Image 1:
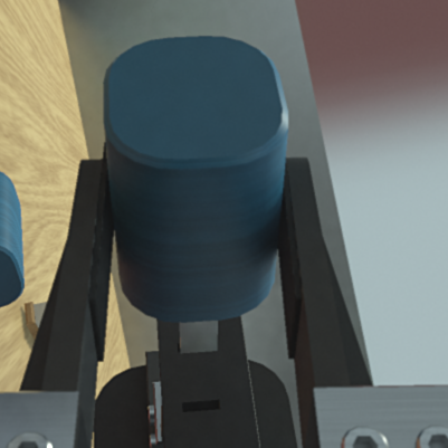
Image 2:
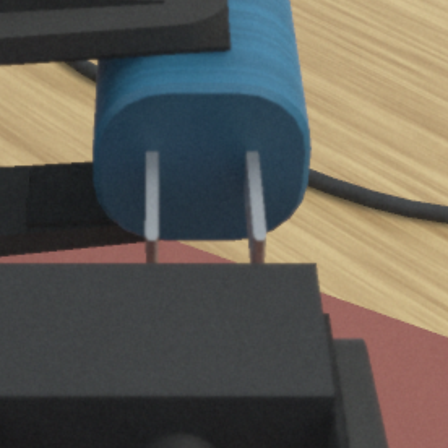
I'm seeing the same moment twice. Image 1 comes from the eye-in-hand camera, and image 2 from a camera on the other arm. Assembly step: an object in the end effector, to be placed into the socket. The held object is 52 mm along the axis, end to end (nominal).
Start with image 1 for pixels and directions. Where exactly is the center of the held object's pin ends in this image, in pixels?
(195, 319)
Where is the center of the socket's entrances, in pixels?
(198, 375)
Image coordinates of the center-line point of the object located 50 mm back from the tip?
(194, 102)
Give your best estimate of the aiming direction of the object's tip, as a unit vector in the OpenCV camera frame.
[-0.01, 0.72, 0.69]
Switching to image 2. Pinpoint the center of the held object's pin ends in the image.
(205, 258)
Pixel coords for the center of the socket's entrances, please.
(175, 327)
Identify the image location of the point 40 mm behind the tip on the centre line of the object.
(197, 75)
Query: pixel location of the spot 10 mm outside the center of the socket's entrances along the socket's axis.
(174, 269)
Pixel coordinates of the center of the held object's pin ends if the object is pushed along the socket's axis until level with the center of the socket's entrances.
(208, 328)
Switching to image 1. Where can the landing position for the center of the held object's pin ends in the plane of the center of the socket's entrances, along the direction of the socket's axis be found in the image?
(196, 358)
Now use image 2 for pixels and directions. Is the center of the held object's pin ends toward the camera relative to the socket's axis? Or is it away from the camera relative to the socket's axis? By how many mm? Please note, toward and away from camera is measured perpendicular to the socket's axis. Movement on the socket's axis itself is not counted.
Away, 0.3 mm
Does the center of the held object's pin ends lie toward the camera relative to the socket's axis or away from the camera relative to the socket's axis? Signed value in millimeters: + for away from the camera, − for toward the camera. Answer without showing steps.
0.3
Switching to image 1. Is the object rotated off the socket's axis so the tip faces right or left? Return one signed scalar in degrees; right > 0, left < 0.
0
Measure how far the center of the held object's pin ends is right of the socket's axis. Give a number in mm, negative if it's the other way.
-0.4
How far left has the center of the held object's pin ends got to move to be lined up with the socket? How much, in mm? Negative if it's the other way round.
-0.4
